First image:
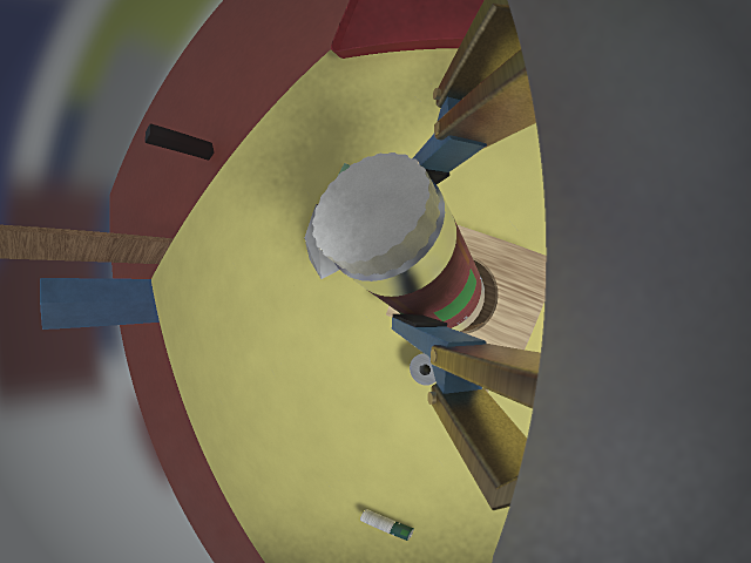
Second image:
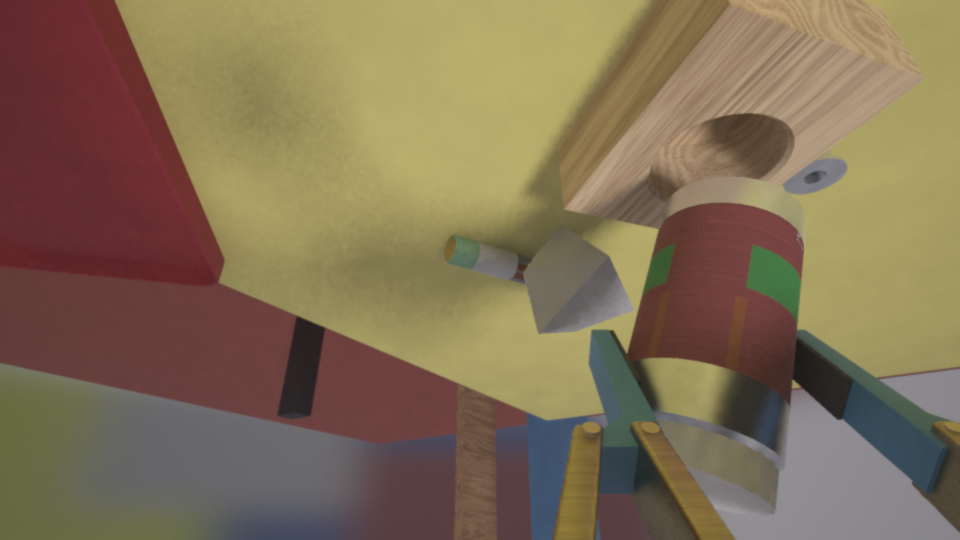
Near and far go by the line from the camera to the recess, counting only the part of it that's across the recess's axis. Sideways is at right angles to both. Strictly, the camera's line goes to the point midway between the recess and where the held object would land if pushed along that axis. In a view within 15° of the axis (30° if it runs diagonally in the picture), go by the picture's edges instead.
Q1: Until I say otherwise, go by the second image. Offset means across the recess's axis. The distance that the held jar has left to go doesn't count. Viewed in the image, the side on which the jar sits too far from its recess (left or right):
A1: Left
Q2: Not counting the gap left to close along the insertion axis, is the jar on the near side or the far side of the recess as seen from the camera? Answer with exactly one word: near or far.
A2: far
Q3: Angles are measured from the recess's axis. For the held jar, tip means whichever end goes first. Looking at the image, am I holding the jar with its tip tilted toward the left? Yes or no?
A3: No
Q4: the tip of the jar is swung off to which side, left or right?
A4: right
